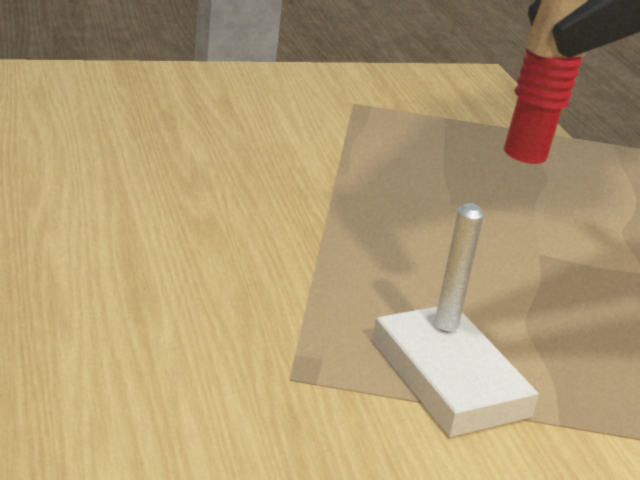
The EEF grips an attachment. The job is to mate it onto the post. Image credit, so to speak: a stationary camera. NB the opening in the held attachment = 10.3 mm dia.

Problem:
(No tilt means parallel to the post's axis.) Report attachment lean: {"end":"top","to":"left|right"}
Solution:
{"end":"top","to":"right"}
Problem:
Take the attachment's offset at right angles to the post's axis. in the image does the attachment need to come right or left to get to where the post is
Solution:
left
